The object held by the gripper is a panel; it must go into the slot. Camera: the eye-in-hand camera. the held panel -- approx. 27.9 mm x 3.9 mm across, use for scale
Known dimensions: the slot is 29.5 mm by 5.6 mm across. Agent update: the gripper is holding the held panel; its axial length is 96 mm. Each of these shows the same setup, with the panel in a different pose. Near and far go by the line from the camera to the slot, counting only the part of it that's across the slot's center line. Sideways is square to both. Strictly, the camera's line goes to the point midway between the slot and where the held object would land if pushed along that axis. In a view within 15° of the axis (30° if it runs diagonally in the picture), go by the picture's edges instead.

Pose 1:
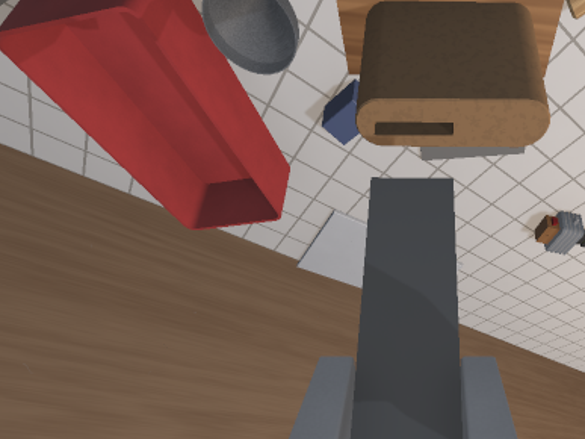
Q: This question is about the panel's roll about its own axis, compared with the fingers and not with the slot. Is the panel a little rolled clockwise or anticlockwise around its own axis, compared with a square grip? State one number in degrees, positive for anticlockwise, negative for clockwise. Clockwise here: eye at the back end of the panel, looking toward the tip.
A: 0
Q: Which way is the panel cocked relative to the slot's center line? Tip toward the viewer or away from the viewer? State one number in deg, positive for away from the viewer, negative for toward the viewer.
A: 0
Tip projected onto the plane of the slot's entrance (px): (413, 128)

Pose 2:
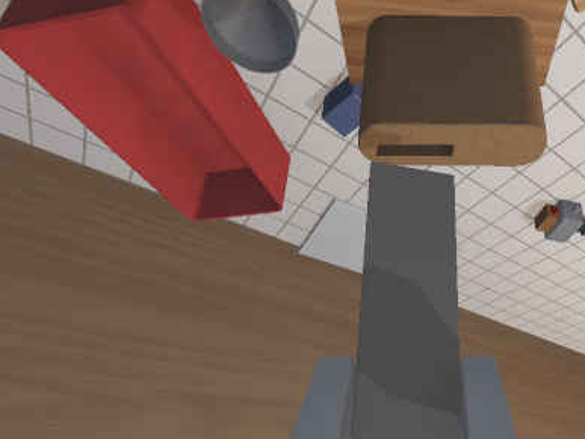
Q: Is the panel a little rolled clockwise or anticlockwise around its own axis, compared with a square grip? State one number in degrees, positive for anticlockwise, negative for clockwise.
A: -12
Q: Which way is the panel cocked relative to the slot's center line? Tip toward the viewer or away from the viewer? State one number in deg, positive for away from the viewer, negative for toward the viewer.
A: 0
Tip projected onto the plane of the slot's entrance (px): (413, 122)

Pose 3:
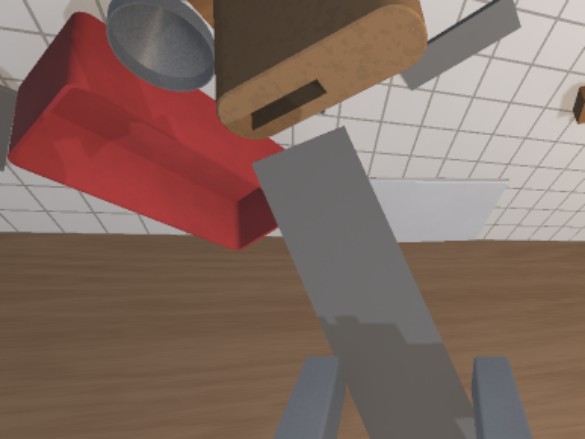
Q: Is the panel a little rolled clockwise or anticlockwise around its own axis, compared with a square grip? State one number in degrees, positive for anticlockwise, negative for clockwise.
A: -1
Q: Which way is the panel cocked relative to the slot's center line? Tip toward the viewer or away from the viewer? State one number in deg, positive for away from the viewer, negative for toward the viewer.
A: -8
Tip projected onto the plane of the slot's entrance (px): (293, 83)

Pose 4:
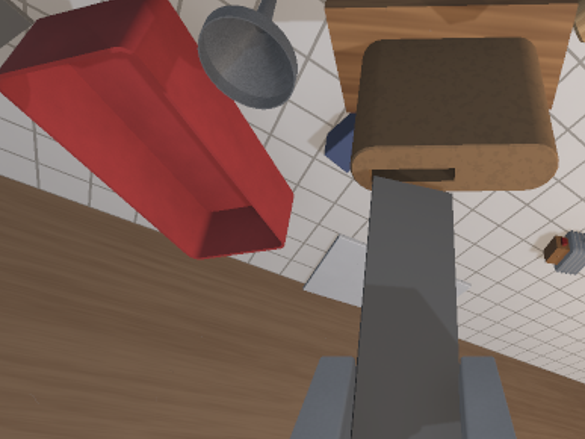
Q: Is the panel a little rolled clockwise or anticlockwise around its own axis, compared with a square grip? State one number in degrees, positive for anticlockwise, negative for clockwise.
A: -16
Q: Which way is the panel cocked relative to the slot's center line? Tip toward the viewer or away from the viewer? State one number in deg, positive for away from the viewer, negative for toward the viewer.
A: +1
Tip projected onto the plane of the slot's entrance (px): (412, 181)

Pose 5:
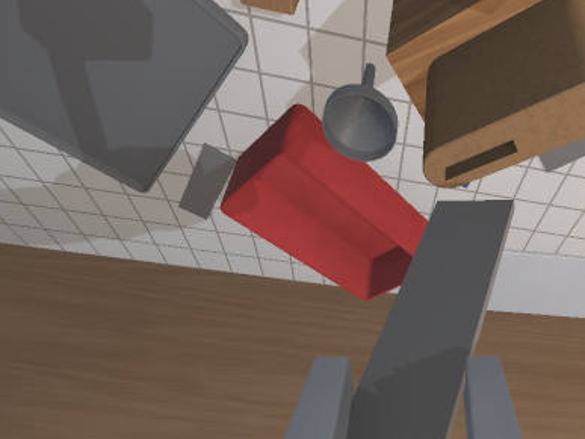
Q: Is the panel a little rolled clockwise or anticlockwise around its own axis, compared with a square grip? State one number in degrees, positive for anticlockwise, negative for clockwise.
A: +15
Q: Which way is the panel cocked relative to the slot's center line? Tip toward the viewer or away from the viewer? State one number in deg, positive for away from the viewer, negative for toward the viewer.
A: +5
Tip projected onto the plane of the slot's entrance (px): (474, 165)

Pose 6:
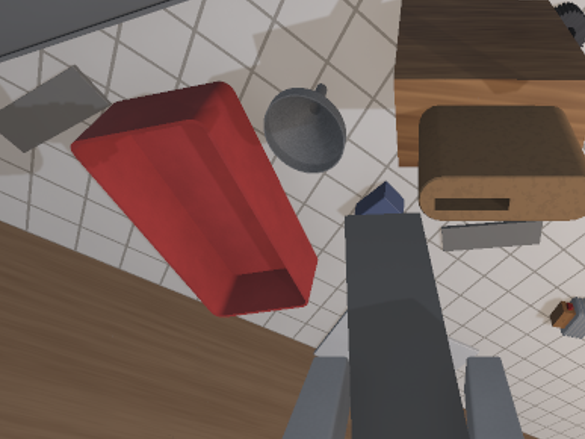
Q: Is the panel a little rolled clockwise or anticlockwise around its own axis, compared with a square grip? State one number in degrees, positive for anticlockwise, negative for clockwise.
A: -3
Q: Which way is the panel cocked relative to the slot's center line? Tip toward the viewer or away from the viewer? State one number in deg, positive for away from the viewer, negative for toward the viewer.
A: 0
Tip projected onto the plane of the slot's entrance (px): (384, 200)

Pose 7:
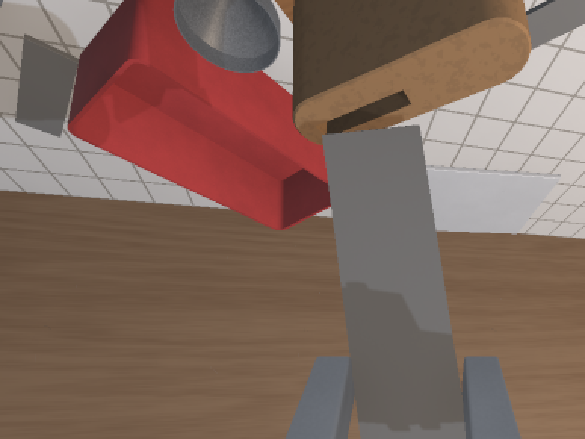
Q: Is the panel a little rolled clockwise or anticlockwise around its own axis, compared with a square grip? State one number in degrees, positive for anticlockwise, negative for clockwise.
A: -2
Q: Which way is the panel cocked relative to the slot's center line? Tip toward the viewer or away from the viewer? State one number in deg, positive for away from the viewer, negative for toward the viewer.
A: -8
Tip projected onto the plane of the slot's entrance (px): (370, 111)

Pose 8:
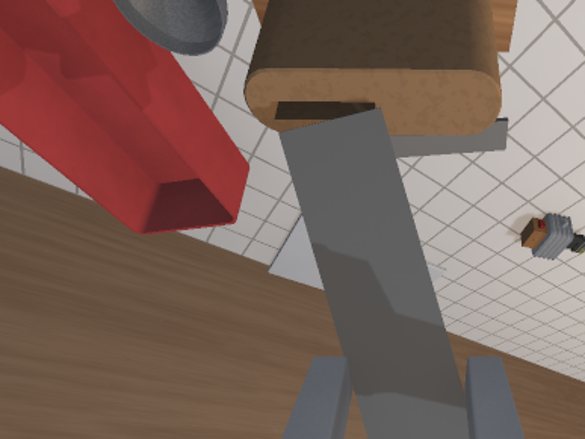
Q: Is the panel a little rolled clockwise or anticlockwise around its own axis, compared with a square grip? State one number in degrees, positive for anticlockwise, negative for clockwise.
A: -4
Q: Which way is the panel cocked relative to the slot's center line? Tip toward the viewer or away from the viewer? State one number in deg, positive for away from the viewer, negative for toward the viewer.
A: -19
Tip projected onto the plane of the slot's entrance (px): (334, 103)
